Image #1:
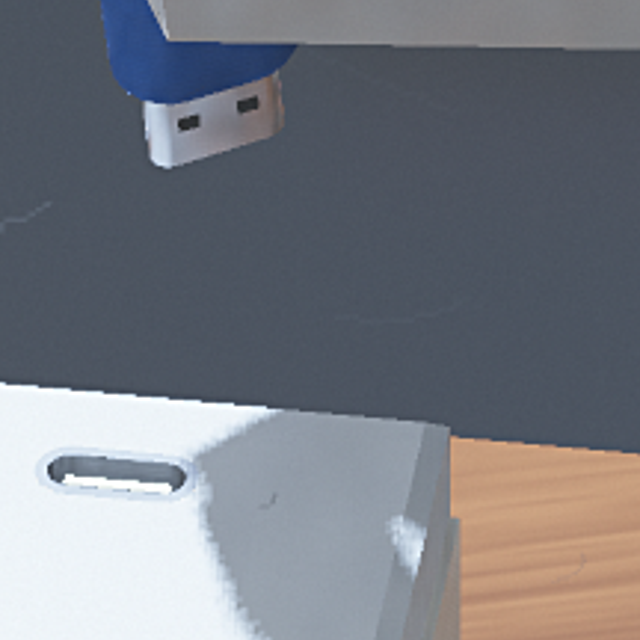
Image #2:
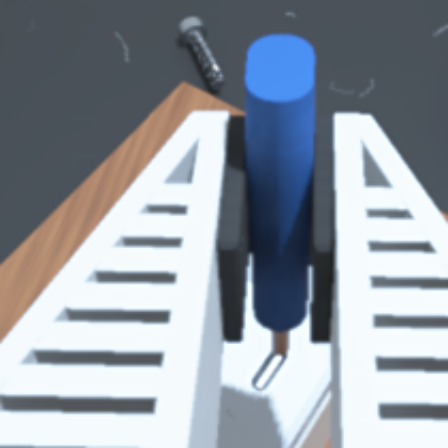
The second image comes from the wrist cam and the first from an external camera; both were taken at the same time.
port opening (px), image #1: (116, 474)
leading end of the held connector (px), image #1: (217, 140)
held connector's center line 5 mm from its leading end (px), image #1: (208, 79)
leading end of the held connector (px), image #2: (280, 331)
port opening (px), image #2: (269, 368)
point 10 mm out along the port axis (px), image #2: (275, 336)
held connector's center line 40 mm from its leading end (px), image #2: (280, 101)
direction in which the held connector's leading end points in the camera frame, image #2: [-0.01, 0.71, 0.70]
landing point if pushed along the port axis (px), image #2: (265, 411)
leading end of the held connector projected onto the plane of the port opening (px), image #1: (231, 449)

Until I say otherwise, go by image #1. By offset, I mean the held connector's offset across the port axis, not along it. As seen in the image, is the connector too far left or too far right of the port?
Too far right

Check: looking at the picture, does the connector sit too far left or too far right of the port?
Too far right

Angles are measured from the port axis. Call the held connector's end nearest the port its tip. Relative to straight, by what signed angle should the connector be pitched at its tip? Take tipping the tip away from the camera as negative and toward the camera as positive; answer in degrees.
+7°

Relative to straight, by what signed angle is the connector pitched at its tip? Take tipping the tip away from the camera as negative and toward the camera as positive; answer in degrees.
-7°

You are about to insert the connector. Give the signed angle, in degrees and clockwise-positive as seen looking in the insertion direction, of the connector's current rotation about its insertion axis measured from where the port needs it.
-29°

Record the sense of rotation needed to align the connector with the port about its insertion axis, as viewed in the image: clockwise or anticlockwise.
clockwise

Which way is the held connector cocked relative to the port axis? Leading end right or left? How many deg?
right, 4°

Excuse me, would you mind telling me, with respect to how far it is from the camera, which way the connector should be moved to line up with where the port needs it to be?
Nearer the camera
